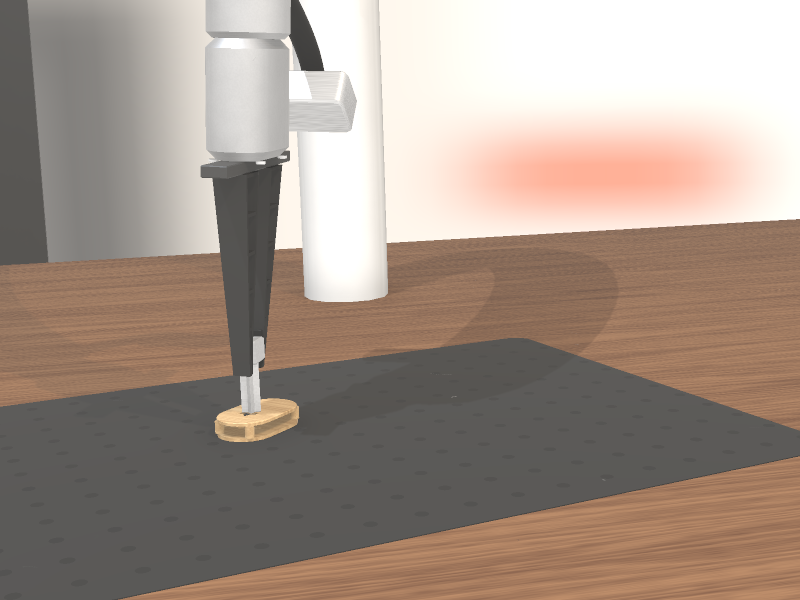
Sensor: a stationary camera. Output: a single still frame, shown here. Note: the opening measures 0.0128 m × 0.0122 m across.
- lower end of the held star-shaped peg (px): (251, 411)
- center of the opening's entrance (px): (248, 412)
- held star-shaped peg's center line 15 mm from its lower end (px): (250, 384)
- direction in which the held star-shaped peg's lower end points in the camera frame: [0.03, 0.98, 0.19]
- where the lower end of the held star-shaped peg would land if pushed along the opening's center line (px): (251, 411)
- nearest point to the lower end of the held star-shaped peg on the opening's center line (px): (248, 412)
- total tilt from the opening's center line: 1°
